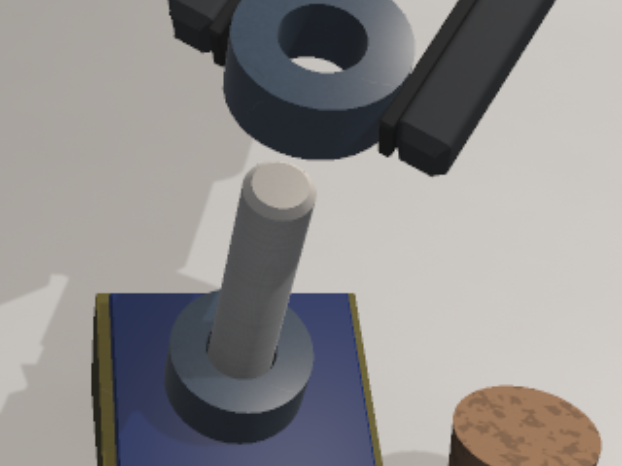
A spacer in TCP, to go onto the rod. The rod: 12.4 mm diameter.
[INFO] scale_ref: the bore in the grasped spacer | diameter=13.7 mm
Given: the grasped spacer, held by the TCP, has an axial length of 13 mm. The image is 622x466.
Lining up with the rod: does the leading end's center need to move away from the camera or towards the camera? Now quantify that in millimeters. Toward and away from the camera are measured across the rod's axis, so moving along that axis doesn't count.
towards, 3 mm
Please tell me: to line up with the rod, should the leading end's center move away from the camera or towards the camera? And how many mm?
towards, 3 mm
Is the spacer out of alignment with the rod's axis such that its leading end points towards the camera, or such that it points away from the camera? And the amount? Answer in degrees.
away, 2°
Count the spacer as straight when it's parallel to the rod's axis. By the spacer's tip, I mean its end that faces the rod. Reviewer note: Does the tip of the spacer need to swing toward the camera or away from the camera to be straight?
The tip needs to swing 2° toward the camera.
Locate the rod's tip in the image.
(280, 185)
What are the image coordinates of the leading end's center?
(311, 90)
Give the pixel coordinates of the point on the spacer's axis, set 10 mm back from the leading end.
(320, 48)
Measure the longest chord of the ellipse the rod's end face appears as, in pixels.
58 px
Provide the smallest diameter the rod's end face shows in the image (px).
45 px
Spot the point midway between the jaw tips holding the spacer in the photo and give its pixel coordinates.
(298, 94)
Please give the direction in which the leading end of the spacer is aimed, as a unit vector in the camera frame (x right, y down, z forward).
[-0.03, 0.61, 0.79]
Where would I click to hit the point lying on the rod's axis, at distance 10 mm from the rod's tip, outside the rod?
(289, 147)
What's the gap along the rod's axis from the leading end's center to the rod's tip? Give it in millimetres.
21 mm
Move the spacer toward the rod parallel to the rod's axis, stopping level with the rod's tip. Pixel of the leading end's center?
(290, 173)
